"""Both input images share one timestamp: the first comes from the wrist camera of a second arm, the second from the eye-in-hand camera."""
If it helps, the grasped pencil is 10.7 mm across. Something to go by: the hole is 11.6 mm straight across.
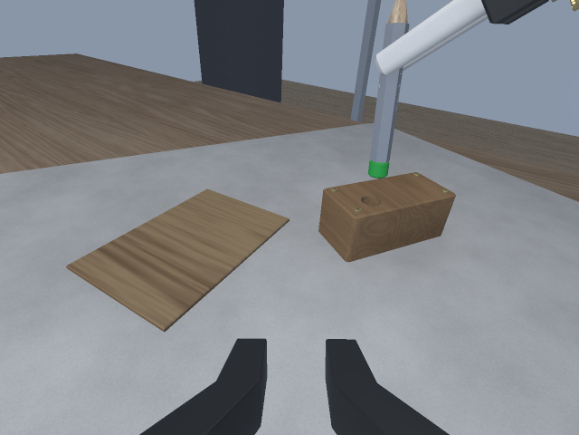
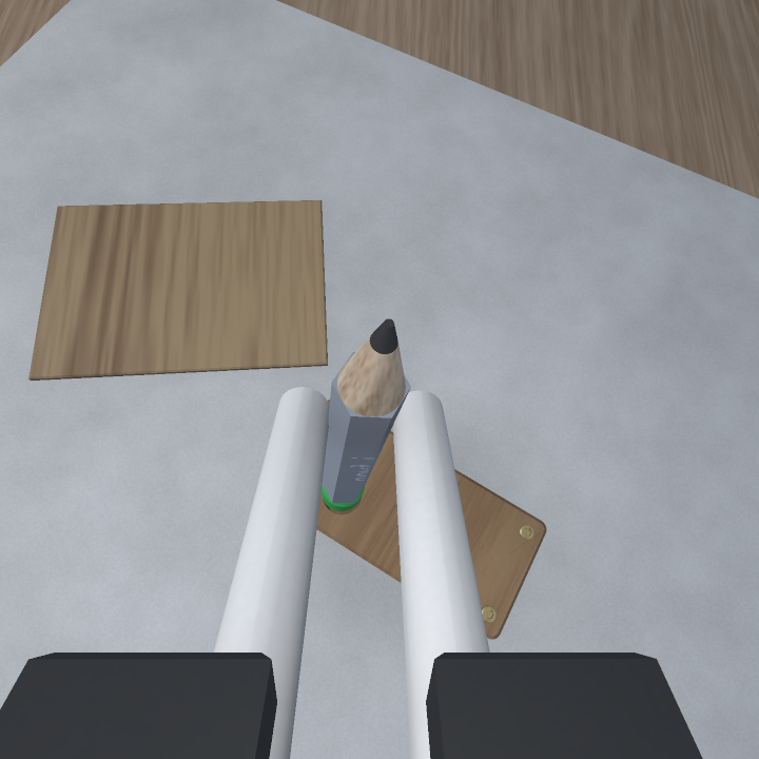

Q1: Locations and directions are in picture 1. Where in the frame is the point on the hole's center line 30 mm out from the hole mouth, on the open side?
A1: (381, 152)

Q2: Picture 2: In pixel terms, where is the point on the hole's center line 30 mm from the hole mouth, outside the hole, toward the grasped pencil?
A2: (338, 483)

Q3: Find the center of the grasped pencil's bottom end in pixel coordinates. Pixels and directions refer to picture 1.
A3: (377, 175)

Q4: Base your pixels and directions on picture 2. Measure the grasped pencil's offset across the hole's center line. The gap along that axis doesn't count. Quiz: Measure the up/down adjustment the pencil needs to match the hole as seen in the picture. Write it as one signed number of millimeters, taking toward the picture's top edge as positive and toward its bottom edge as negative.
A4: +0.6 mm

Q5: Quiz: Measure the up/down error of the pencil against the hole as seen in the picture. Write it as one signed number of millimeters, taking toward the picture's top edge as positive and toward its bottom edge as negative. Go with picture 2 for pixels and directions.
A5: -0.6 mm

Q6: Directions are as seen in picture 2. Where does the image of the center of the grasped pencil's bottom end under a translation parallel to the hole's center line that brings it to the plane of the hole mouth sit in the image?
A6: (343, 496)

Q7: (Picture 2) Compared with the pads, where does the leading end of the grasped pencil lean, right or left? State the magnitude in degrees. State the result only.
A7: 5° left

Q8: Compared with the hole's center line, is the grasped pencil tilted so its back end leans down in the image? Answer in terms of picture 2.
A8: no

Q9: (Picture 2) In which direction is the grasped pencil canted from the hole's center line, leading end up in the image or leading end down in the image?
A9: down

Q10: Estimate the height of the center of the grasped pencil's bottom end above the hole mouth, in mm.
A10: 16.1

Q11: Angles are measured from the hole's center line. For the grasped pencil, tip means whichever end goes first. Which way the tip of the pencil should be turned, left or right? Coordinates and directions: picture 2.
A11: It should be turned to the right.

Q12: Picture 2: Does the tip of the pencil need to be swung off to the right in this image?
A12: Yes.

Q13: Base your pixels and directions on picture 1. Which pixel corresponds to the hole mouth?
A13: (371, 200)

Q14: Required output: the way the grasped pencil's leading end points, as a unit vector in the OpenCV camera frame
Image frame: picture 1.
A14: [-0.01, 0.90, 0.43]

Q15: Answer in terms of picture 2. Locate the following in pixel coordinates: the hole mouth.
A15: (342, 494)

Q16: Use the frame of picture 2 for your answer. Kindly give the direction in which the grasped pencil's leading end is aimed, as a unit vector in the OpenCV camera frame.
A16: [-0.14, 0.42, 0.90]

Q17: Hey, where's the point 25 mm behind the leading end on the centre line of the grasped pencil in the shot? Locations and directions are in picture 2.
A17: (348, 468)

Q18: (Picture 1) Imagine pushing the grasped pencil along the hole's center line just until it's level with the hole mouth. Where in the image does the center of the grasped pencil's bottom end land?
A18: (372, 201)

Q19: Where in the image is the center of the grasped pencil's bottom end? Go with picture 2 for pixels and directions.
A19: (341, 491)

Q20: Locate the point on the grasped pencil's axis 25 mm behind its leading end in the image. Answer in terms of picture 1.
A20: (383, 129)
